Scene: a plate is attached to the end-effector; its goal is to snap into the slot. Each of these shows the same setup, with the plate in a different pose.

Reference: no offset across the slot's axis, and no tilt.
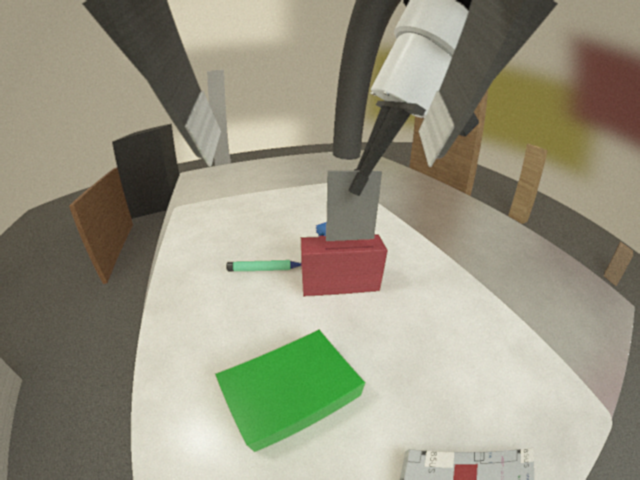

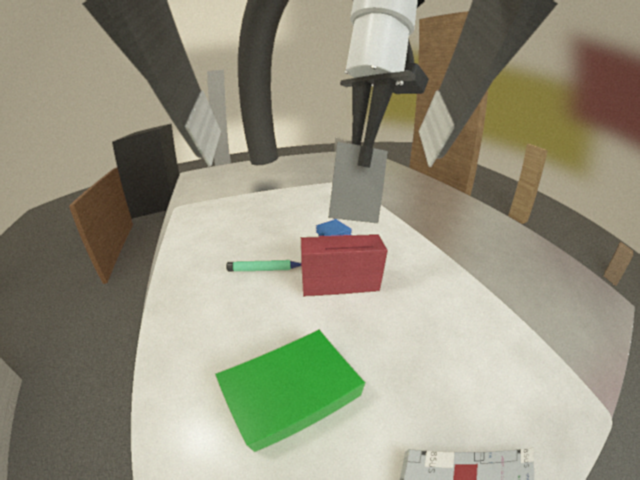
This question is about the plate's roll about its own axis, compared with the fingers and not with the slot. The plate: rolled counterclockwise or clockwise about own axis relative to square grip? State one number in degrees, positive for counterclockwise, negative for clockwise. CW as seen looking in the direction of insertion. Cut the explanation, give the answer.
-27.9
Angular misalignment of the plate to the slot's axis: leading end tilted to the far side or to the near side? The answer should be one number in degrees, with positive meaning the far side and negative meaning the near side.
-21.7
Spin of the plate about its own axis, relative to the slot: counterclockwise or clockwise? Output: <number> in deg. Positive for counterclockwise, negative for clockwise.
1.6
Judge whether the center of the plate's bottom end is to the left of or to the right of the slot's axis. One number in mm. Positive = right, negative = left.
2
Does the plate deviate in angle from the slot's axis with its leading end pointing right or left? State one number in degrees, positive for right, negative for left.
-3.1
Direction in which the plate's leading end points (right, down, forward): [-0.12, 0.98, 0.18]
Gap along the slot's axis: 33 mm

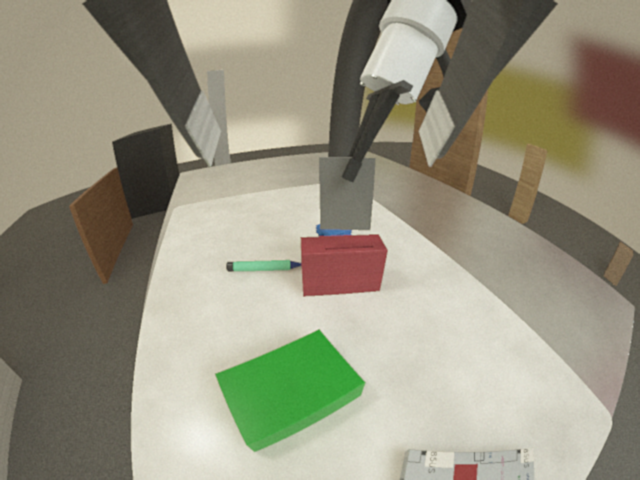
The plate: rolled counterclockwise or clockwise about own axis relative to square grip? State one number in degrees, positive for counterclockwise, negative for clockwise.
-11.0
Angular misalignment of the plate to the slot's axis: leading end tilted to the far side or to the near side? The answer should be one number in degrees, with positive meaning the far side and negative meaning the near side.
-1.2
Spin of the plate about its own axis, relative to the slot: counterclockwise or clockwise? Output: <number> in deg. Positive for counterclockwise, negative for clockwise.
-10.1
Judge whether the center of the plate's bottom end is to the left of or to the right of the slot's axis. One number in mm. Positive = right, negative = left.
-6
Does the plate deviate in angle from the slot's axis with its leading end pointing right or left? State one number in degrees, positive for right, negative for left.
1.5
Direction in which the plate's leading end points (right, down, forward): [0.02, 0.86, 0.50]
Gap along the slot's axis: 21 mm

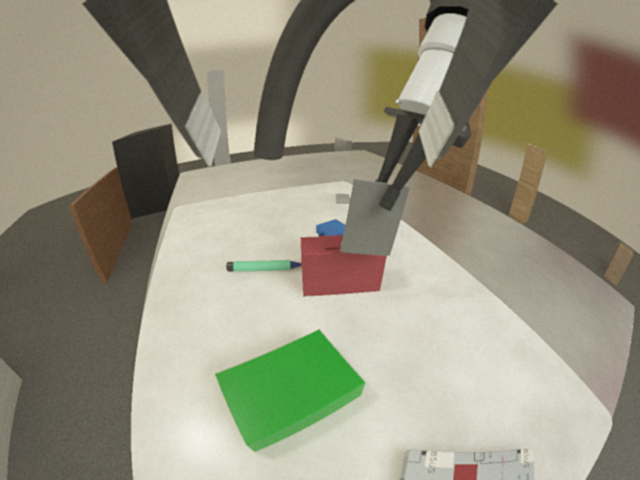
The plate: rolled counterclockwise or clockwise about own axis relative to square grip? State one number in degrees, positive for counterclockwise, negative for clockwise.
-30.3
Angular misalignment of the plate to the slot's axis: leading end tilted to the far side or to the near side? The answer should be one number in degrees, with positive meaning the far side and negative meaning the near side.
-1.7
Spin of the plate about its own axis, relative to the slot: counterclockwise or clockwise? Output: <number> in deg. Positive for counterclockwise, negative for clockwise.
-4.1
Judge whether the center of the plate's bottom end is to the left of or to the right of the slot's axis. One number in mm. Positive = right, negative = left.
16
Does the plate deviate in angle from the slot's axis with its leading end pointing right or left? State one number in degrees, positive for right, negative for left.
-6.2
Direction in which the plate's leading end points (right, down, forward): [-0.12, 0.85, 0.51]
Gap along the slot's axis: 6 mm

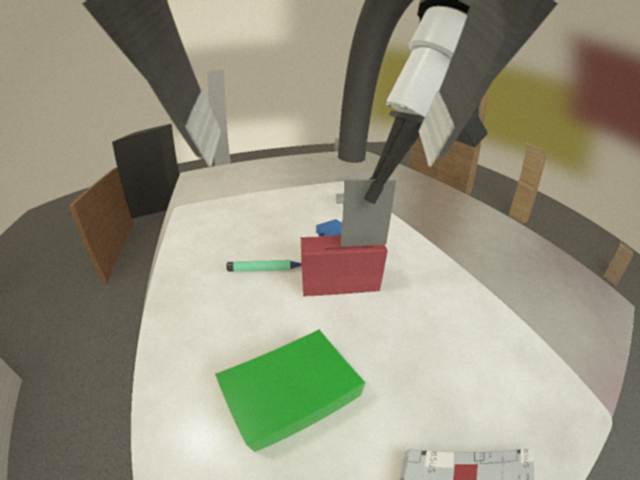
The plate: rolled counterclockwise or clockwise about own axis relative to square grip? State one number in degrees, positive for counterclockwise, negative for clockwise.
0.0
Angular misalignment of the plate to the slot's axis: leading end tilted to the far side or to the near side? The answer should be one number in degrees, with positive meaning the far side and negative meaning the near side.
0.0
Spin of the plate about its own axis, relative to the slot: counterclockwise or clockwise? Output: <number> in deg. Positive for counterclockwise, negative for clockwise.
0.0
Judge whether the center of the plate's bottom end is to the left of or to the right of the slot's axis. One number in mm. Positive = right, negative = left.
14
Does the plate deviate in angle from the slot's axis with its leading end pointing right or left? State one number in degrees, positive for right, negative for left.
0.0
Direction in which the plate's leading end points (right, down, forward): [-0.01, 0.85, 0.52]
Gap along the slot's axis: 1 mm

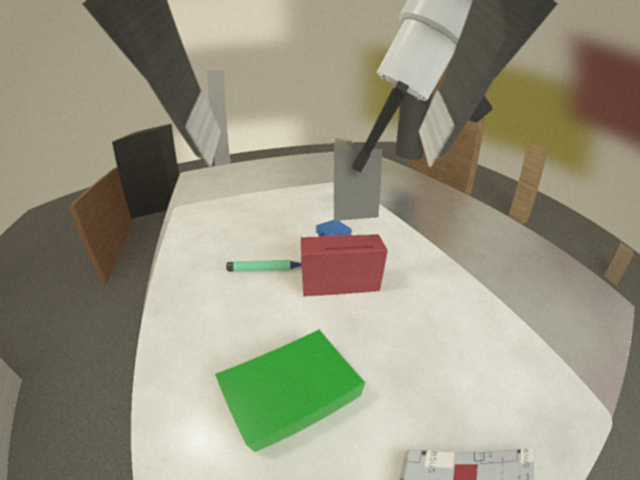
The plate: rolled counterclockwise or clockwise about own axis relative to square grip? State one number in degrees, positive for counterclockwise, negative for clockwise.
30.2
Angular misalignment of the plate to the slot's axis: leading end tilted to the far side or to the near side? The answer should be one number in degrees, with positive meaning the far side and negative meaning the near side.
-8.9
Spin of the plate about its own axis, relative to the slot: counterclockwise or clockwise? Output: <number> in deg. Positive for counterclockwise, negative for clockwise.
9.6
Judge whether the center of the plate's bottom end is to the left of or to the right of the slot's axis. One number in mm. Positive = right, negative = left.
5
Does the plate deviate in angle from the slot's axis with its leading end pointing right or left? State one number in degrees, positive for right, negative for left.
2.2
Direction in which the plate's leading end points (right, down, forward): [0.01, 0.92, 0.38]
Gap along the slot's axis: 26 mm

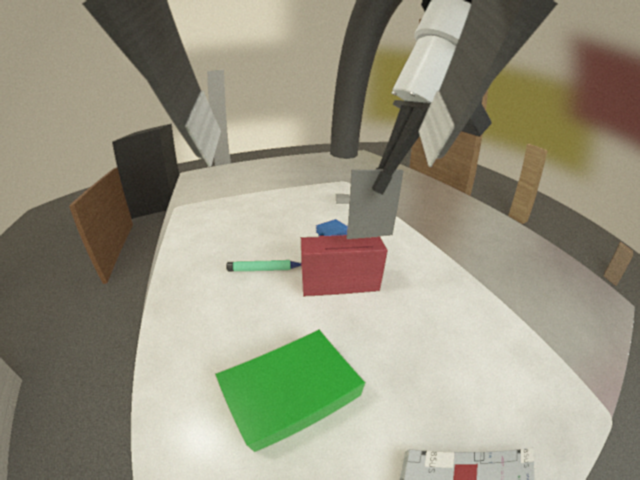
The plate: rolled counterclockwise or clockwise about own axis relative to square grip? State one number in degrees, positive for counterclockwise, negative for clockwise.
0.0
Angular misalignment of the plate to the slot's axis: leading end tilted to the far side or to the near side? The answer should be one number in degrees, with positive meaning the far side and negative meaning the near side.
2.5
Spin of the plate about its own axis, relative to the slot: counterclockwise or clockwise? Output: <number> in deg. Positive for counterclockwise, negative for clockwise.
3.2
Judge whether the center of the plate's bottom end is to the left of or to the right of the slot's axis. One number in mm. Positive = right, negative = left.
19
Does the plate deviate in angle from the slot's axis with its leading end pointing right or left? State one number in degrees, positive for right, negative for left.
-0.4
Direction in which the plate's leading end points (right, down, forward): [-0.01, 0.83, 0.56]
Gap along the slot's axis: 12 mm

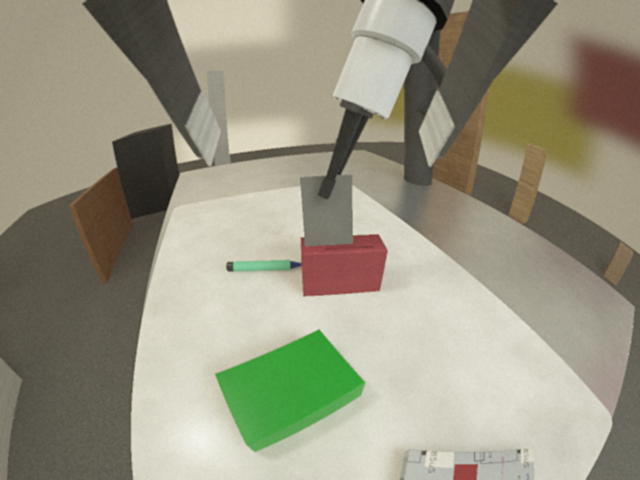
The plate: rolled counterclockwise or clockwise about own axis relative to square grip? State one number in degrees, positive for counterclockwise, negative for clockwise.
23.2
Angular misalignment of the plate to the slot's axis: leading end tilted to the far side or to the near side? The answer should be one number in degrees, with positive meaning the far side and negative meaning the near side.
-8.5
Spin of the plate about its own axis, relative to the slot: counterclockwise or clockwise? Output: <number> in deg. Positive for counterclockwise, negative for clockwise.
-2.9
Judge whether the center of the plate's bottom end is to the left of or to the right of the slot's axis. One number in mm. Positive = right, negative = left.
-21
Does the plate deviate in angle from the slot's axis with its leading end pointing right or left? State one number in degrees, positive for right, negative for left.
4.0
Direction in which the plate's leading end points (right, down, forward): [0.05, 0.92, 0.39]
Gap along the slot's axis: 1 mm
